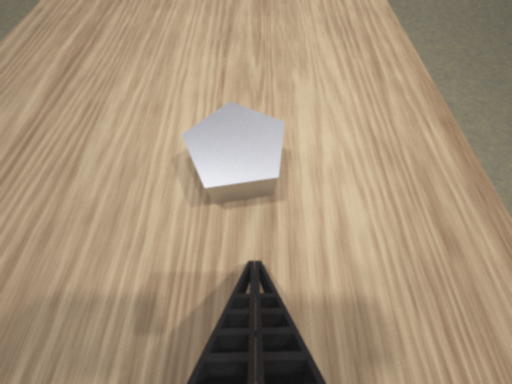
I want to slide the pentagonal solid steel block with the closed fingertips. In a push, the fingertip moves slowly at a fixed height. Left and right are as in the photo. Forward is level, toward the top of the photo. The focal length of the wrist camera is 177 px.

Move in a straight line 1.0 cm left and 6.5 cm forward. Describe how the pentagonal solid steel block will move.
It slides along with almost no turn.
